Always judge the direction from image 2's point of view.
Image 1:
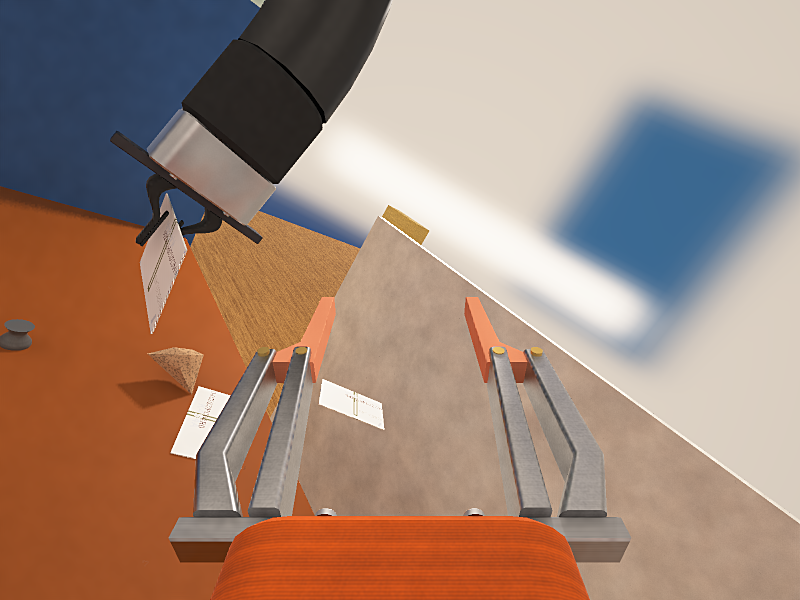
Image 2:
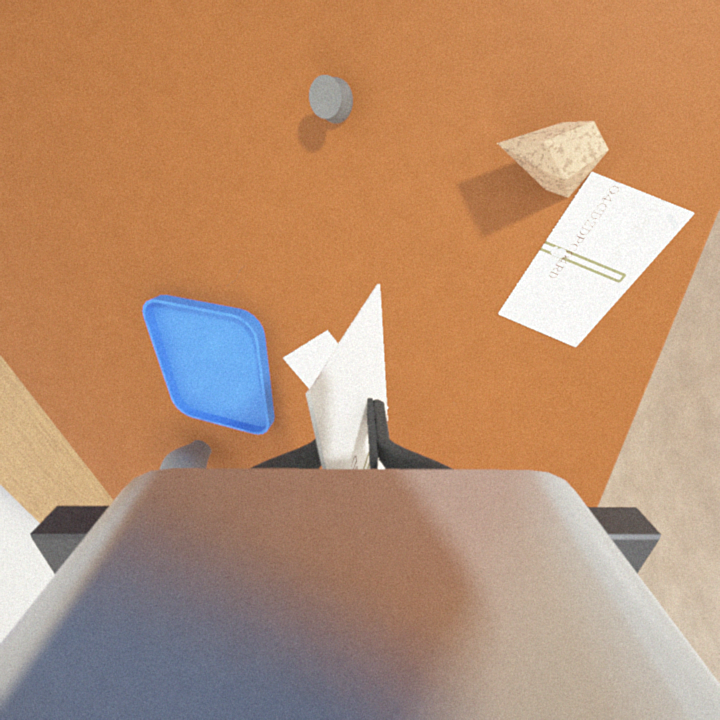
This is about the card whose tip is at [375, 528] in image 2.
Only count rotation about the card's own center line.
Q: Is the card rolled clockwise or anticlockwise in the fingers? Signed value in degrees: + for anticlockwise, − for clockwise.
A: -16

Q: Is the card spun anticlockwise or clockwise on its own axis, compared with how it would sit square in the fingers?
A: clockwise
